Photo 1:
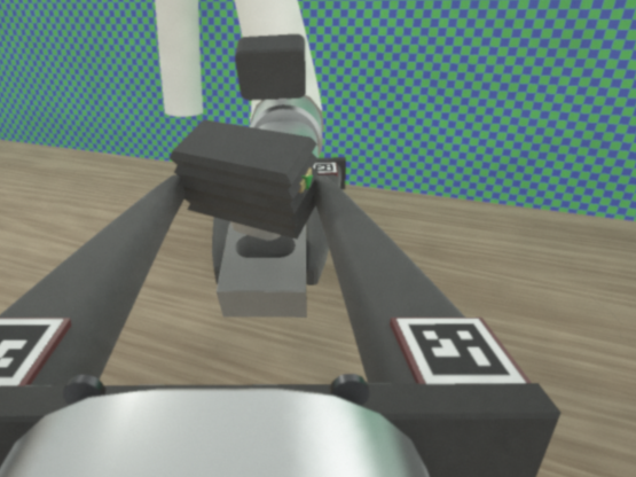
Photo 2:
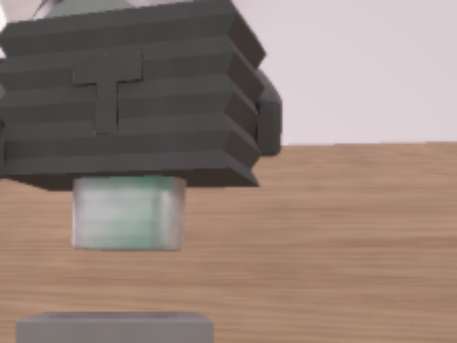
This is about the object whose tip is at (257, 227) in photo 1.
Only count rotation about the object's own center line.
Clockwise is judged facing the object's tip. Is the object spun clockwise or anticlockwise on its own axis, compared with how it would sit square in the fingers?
Anticlockwise

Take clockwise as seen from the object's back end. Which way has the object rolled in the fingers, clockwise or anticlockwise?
Clockwise

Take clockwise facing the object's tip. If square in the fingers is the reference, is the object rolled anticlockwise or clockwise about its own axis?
Anticlockwise

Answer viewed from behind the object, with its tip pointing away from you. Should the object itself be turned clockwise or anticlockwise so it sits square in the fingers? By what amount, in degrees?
Anticlockwise, 26°
